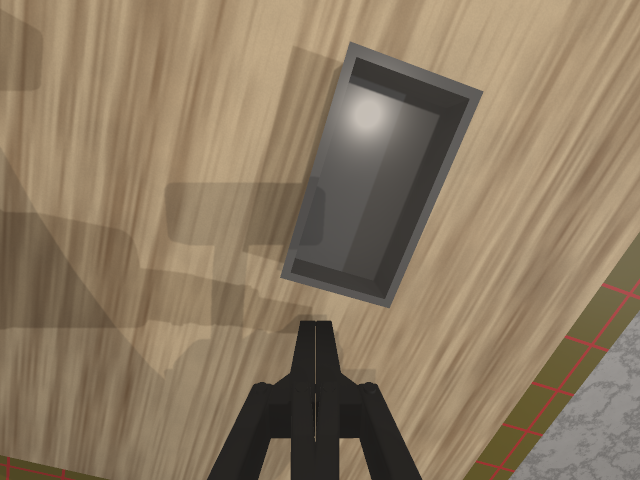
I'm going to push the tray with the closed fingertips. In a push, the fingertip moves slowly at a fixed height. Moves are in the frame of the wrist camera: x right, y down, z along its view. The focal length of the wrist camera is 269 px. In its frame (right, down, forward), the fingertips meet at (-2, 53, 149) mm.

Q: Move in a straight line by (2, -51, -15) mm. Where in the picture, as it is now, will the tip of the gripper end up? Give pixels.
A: (318, 243)

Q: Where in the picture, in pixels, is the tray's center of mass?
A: (366, 189)

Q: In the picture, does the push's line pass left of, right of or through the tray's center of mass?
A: Left of it

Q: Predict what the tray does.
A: It slides, and turns clockwise by about 10° (seen from above).
